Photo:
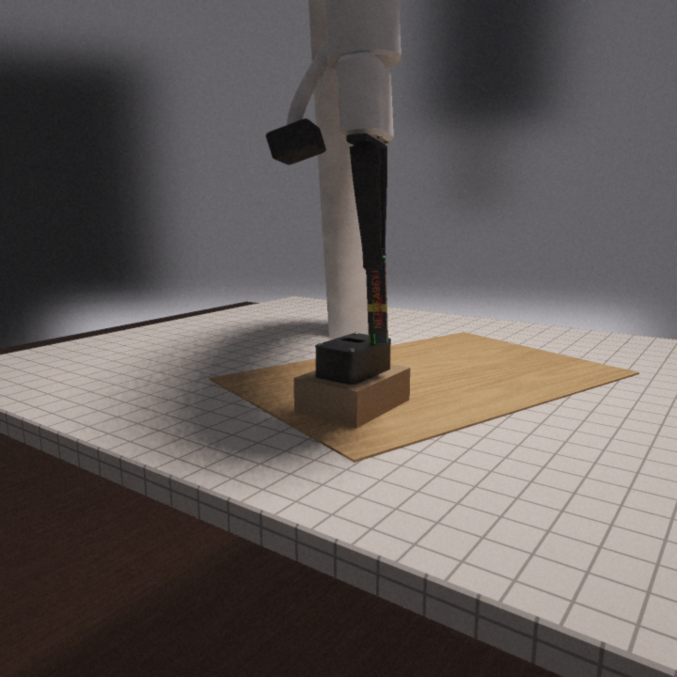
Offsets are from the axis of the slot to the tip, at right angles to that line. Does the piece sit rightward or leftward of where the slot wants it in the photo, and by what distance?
Rightward, 24.9 mm

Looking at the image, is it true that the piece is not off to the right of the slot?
No

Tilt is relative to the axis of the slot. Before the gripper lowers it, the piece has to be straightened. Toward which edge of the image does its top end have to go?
Right

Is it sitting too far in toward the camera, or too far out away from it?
Too far in toward the camera
